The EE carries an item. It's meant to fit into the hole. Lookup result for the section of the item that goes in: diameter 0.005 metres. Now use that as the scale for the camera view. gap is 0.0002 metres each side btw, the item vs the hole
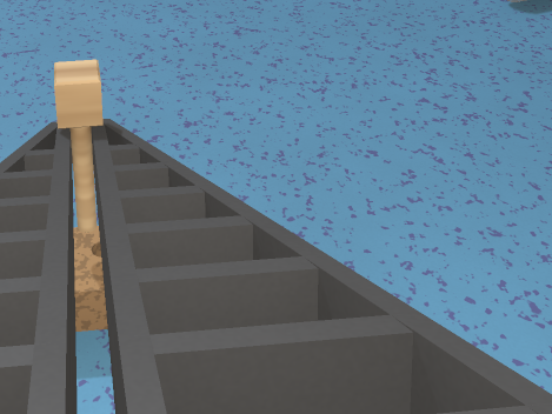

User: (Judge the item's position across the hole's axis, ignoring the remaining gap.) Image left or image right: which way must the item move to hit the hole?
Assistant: Image right

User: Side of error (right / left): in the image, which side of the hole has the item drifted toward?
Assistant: Left

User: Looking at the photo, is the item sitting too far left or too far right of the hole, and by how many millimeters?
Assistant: Too far left, 3 mm
